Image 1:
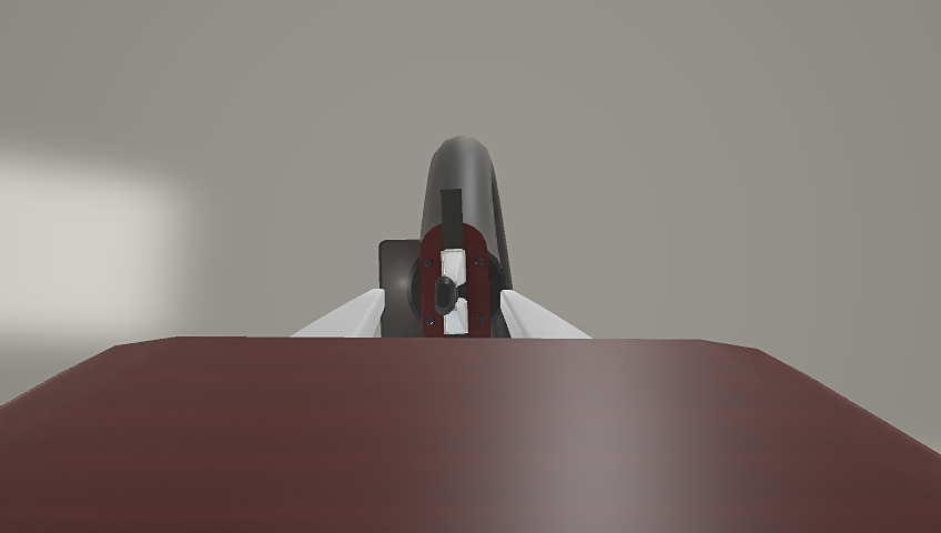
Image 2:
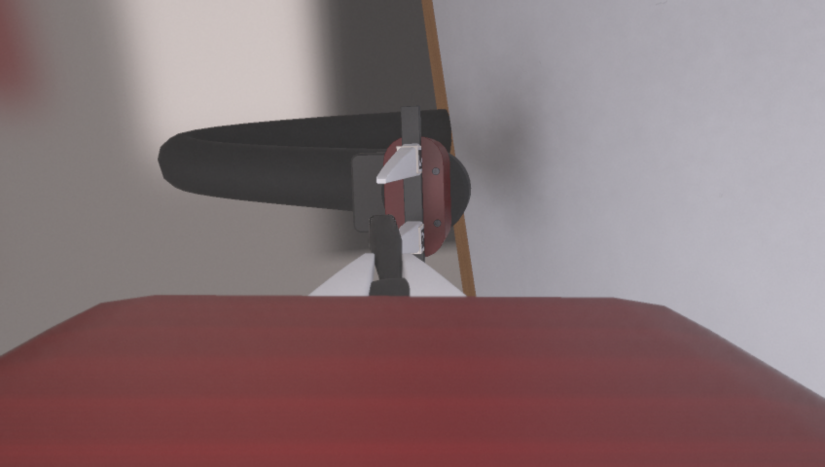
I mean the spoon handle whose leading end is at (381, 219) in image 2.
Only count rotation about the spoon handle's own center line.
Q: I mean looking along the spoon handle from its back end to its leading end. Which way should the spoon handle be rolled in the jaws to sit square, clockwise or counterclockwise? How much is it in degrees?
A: 5 degrees clockwise
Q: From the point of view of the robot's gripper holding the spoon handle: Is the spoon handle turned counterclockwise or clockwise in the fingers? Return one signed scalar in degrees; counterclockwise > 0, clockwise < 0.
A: 5
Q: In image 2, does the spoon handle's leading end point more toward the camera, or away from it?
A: Away
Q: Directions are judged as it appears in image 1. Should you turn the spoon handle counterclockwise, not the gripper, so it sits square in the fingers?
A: Yes
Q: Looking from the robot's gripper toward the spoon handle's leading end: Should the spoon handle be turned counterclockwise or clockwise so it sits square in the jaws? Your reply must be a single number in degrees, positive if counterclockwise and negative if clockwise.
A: -5
